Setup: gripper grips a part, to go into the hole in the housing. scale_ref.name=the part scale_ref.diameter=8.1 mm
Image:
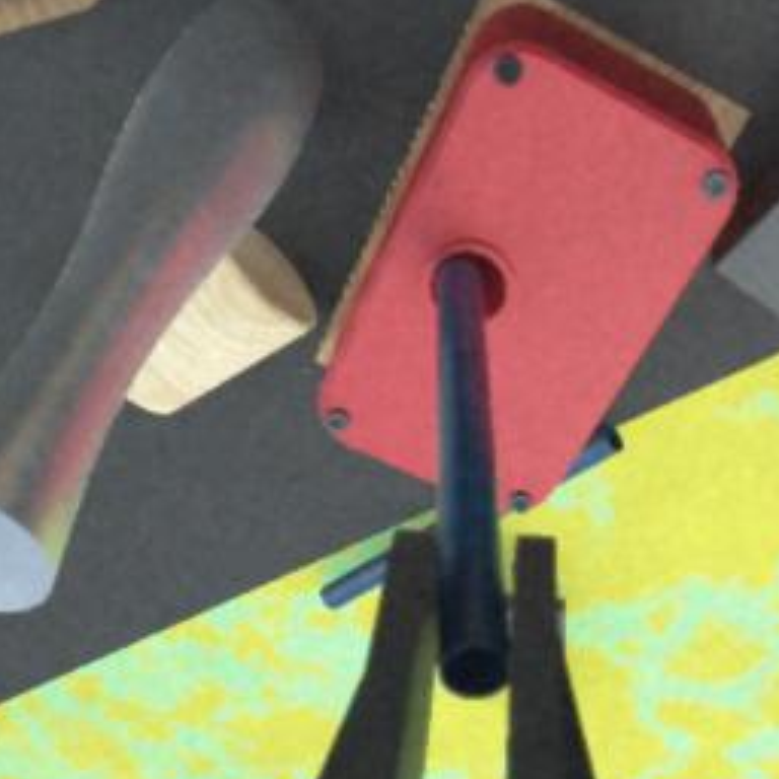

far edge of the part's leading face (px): (456, 302)
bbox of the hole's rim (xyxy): [429, 251, 507, 325]
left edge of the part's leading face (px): (436, 278)
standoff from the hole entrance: 3.9 mm
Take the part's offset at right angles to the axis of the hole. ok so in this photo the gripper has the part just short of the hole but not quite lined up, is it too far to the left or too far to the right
too far to the left
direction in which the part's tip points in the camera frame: [-0.06, -0.59, 0.80]
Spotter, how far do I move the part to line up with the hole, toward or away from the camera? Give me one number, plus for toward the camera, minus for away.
-2.8 mm
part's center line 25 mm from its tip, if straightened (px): (449, 342)
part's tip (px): (459, 281)
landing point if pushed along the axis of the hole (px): (460, 272)
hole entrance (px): (468, 289)
